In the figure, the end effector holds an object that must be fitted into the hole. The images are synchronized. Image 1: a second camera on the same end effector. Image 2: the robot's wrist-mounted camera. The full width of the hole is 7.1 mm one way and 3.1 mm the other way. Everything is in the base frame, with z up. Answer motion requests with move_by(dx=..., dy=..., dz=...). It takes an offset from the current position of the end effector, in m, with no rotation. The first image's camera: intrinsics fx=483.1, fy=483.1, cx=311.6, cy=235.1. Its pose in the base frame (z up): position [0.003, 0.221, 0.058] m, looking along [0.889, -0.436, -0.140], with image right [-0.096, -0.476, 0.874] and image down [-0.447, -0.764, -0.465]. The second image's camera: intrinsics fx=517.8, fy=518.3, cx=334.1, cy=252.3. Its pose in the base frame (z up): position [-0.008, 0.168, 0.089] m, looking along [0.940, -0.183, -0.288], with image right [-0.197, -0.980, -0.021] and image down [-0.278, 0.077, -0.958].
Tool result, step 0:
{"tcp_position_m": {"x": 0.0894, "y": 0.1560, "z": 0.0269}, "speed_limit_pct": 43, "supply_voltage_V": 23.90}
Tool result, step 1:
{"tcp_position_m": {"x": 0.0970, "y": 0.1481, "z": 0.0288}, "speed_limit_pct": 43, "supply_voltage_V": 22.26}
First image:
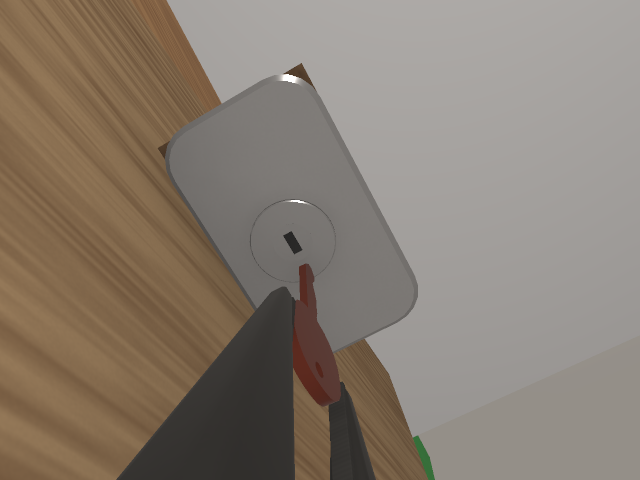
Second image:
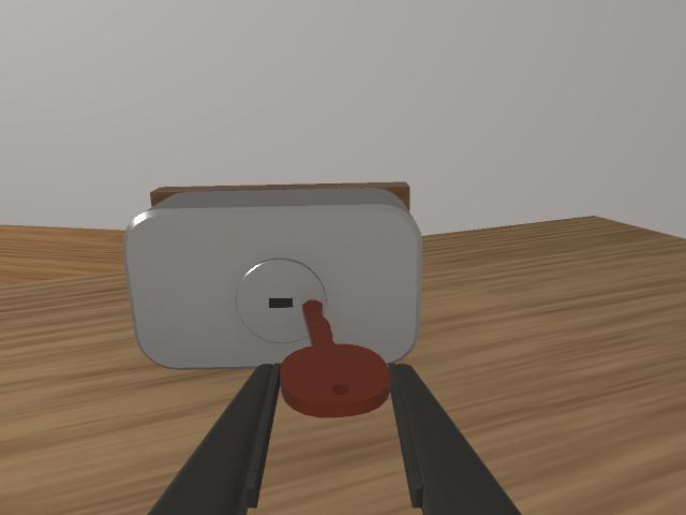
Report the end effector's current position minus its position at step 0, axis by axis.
{"x": 0.0076, "y": -0.0079, "z": 0.0019}
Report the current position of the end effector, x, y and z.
{"x": 0.0970, "y": 0.1481, "z": 0.0288}
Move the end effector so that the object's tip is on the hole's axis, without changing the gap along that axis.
move_by(dx=0.0018, dy=0.0091, dz=0.0002)
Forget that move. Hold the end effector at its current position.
move_by(dx=0.0000, dy=0.0000, dz=0.0000)
